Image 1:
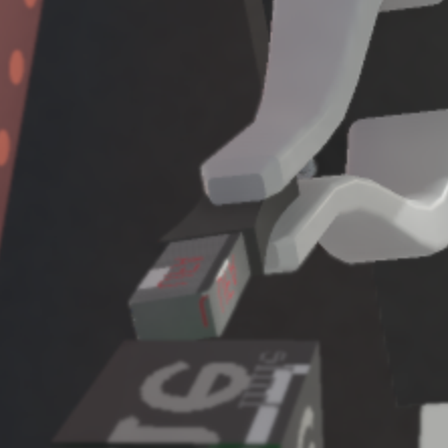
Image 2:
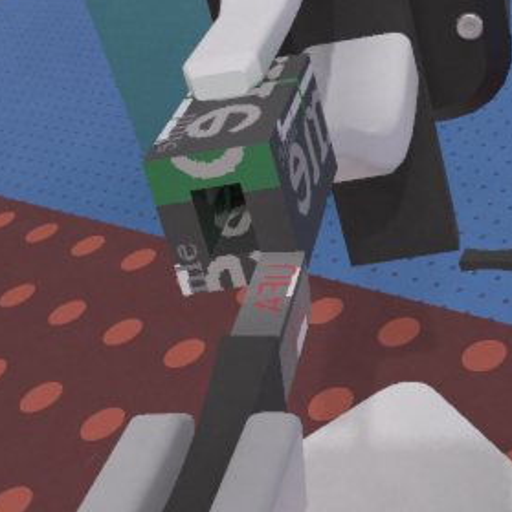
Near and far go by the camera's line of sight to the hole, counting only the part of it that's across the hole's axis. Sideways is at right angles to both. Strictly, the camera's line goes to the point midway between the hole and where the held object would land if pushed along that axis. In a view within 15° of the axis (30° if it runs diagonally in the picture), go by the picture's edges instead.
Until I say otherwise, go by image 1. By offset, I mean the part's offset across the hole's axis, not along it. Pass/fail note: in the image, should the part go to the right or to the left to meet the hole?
To the right

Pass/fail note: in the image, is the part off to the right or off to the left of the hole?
Off to the left

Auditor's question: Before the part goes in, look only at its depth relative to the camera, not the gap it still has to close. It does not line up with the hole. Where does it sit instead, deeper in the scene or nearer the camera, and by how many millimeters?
Nearer the camera, 2.7 mm

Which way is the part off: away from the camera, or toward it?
toward

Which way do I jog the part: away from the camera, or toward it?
away

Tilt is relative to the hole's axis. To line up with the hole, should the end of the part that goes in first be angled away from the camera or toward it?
away

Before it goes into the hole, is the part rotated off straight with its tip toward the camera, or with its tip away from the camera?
It's rotated with its tip toward the camera.

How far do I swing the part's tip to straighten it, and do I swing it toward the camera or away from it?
2.2°, away from the camera
